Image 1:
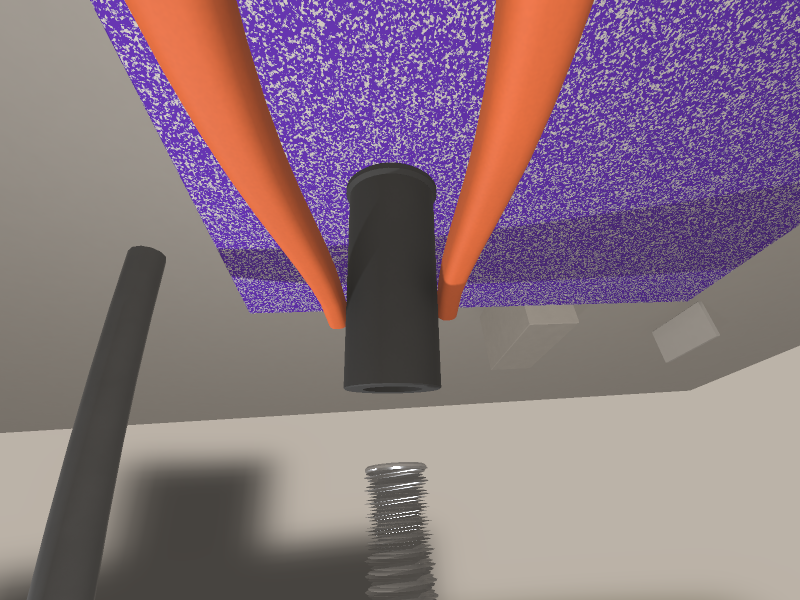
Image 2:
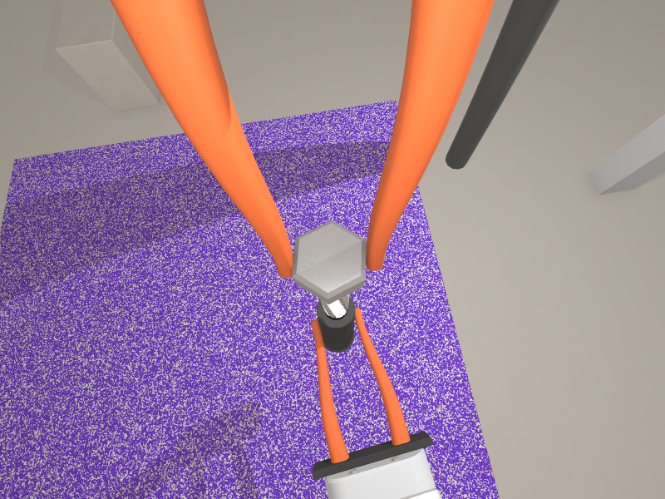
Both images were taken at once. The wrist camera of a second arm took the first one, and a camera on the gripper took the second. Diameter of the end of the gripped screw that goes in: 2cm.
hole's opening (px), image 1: [392, 389]
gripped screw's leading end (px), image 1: [395, 465]
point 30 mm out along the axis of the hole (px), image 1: [393, 484]
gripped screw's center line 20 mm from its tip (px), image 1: [399, 541]
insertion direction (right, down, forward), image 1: [-0.01, -0.95, 0.30]
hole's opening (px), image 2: [335, 308]
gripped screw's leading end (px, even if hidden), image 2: [336, 305]
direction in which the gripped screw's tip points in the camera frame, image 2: [0.03, 0.32, 0.95]
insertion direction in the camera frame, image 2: [0.03, 0.51, 0.86]
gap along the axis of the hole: 24.0 mm
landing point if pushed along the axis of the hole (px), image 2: [336, 315]
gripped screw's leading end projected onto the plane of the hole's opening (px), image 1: [395, 387]
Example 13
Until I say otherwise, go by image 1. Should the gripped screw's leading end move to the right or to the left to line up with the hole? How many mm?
0.8 mm left
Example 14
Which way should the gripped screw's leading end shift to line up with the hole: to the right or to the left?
left
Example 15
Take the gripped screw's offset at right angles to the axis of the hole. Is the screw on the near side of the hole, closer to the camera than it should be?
Yes
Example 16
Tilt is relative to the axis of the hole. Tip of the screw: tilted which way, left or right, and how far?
2.6° to the left
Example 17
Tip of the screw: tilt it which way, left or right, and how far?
2.6° to the right
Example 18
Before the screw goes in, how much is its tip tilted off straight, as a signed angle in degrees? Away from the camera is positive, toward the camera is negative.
+11.3°
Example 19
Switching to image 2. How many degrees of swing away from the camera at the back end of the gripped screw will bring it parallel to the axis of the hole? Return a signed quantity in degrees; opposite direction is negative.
11.6
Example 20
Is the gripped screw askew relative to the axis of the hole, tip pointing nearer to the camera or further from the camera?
further
